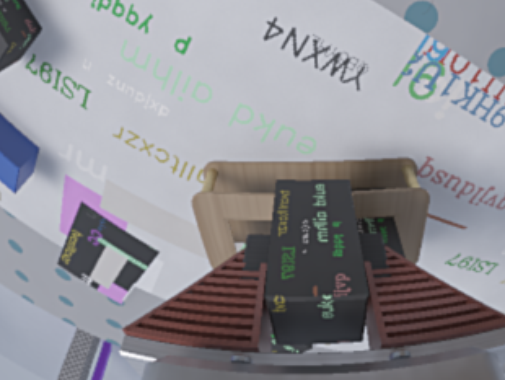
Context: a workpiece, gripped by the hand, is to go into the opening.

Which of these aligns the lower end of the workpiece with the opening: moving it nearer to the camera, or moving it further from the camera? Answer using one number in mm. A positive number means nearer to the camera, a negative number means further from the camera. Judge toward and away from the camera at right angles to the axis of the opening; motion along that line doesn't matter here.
-36
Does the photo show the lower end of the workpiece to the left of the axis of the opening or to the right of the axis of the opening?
right
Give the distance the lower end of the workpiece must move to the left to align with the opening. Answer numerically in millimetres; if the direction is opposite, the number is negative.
20
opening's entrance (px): (261, 242)
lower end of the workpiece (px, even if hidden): (313, 205)
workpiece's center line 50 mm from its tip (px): (318, 321)
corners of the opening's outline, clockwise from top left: (228, 220), (288, 221), (293, 260), (238, 260)
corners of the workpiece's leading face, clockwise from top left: (278, 180), (346, 179), (345, 227), (283, 228)
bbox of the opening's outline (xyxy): [228, 220, 293, 260]
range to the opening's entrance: 17.5 cm
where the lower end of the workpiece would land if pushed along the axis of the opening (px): (313, 185)
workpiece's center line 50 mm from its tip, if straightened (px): (318, 322)
